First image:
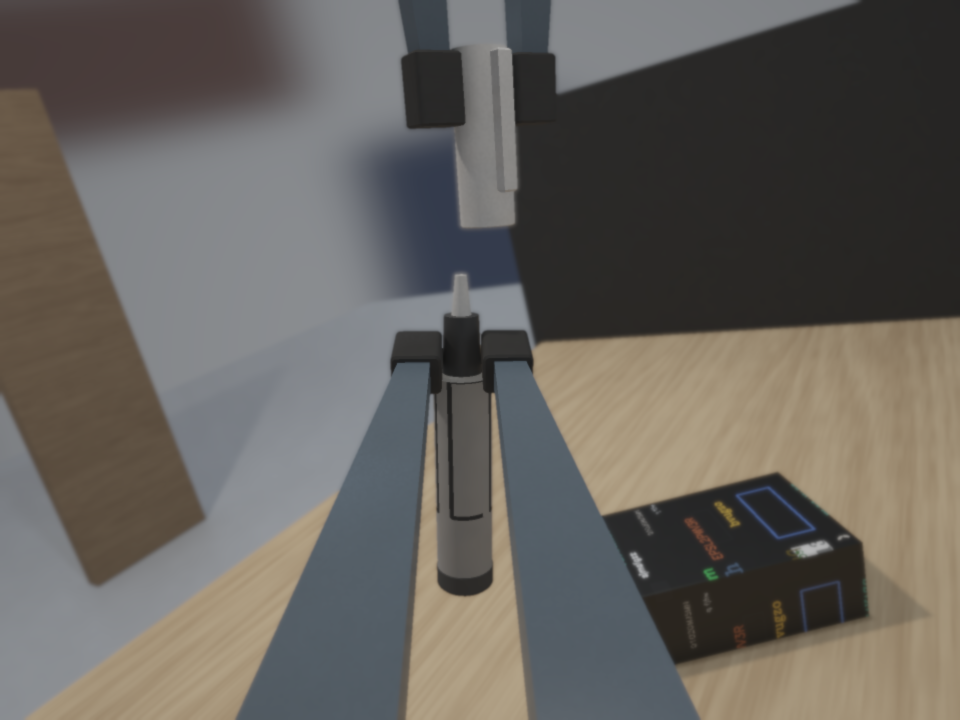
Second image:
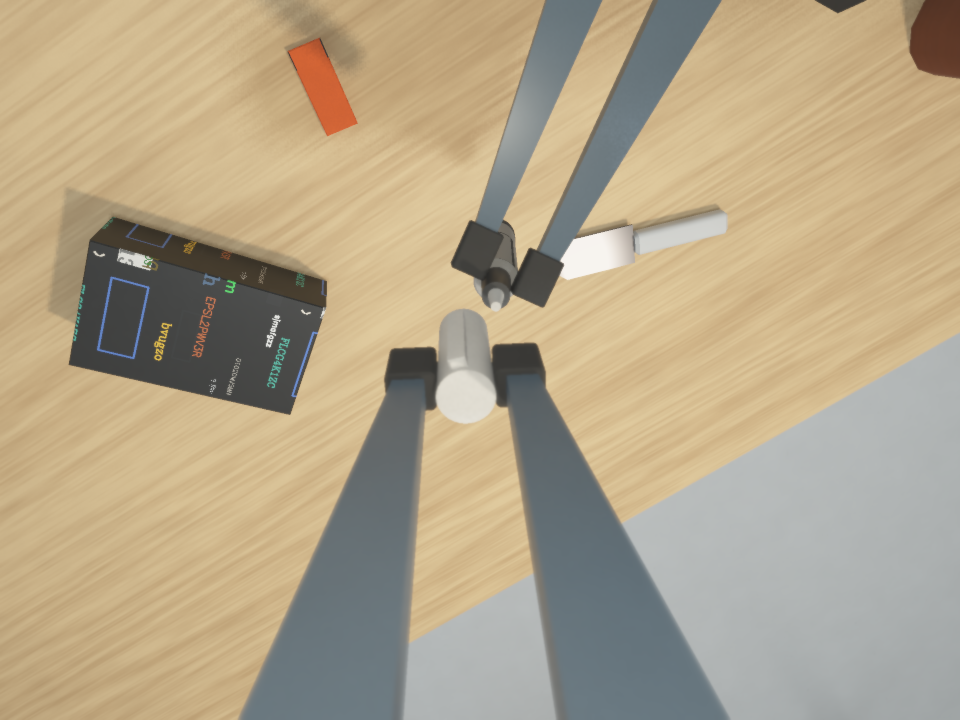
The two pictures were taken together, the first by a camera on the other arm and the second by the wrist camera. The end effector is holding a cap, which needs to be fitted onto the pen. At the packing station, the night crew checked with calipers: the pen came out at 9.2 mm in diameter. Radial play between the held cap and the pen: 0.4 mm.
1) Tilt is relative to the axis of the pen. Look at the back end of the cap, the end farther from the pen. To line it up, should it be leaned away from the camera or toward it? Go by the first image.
Away

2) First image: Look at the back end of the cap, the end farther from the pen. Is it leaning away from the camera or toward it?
Toward it

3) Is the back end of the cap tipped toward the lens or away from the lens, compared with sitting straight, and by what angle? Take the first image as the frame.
Toward the lens, 1.7°

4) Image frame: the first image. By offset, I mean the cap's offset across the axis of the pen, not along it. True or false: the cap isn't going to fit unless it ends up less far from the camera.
True

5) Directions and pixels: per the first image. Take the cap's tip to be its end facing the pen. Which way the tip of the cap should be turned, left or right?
It should be turned to the left.

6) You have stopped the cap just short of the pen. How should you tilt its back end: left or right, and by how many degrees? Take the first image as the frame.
Right, 3.1°

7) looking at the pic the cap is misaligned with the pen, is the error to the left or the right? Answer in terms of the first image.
to the right
